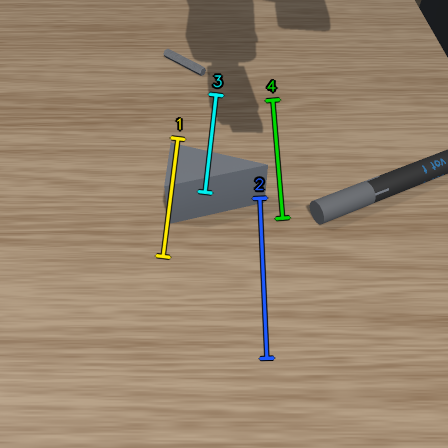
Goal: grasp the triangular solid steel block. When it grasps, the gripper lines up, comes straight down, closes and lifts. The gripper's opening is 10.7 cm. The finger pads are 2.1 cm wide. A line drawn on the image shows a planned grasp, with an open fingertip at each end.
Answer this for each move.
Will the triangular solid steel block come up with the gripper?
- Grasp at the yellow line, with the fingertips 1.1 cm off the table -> Yes.
